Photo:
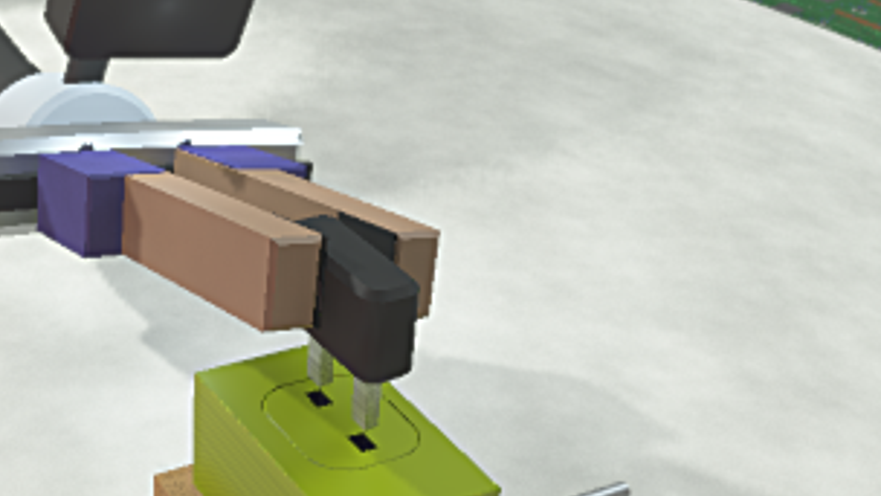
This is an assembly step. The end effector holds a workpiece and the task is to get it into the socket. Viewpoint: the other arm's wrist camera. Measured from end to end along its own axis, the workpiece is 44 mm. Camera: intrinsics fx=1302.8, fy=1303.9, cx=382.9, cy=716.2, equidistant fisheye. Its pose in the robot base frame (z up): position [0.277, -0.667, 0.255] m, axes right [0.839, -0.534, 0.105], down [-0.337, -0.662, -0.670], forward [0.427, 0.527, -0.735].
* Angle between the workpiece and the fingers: 101.3°
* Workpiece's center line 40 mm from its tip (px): (349, 266)
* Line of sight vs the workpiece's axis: 55.1°
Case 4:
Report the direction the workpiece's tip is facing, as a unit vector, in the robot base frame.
[0.04, -0.01, -1.00]
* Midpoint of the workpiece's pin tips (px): (341, 401)
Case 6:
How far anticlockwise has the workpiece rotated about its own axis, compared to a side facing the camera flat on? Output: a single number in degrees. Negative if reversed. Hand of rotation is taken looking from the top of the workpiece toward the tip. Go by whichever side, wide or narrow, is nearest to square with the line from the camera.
33.3
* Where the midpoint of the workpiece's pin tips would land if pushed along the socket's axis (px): (339, 419)
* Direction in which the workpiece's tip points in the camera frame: [-0.07, 0.66, 0.75]
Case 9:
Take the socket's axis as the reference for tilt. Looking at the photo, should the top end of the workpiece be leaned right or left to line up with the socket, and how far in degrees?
Right, 2.2°
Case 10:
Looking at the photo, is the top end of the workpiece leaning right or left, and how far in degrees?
Left, 2.2°
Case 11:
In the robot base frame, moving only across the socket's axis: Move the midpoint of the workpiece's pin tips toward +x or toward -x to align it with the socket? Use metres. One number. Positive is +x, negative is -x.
0.0000
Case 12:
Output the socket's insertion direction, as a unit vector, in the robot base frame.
[0.00, 0.00, -1.00]
